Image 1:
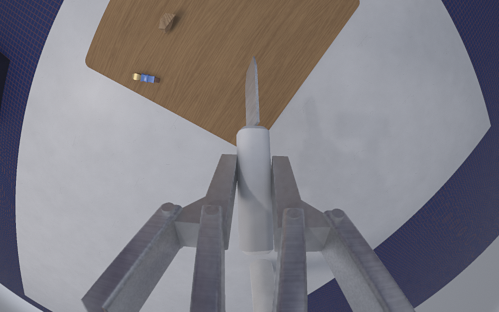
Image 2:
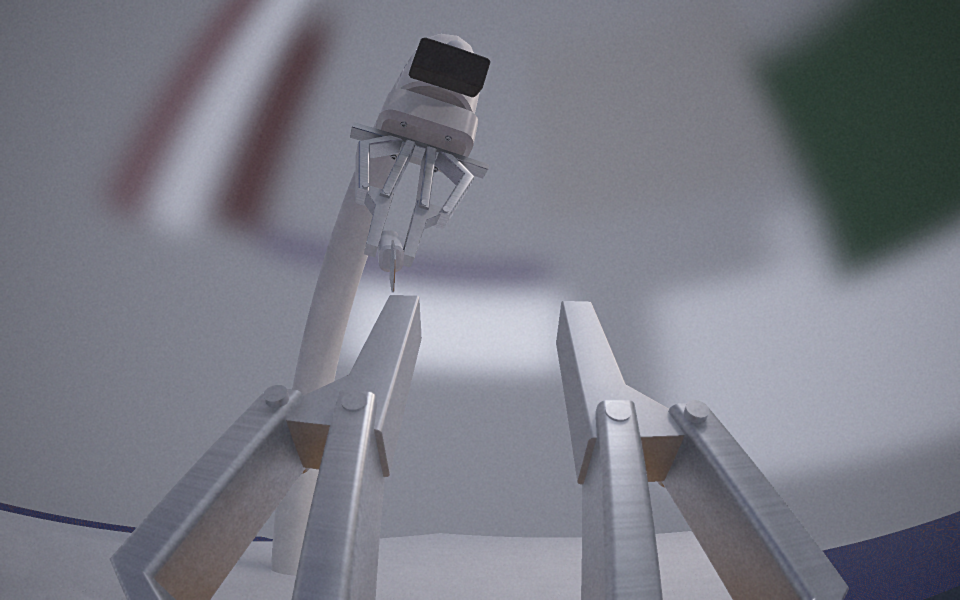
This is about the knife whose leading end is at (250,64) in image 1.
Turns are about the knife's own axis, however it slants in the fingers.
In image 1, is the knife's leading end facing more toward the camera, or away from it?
away
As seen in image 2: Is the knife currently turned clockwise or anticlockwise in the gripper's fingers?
anticlockwise
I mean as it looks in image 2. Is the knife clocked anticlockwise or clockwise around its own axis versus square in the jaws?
anticlockwise
